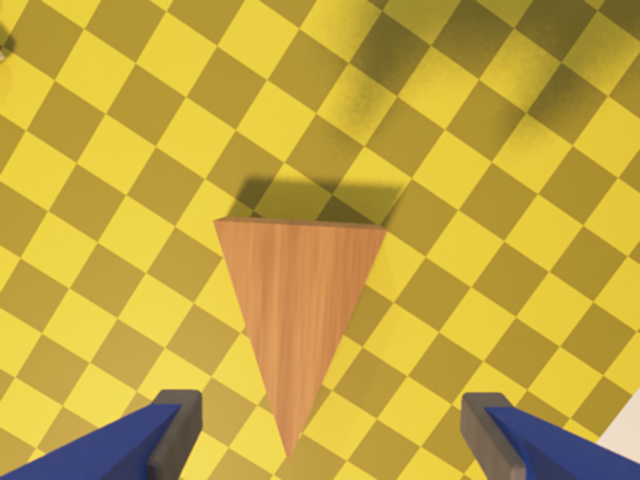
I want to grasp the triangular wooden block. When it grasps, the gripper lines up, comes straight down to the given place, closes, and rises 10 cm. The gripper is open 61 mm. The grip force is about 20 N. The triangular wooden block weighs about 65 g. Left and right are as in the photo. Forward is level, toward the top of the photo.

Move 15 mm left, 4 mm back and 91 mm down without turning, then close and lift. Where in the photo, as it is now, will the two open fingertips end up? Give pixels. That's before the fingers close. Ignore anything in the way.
(221, 315) and (360, 317)

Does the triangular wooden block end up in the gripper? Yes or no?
Yes
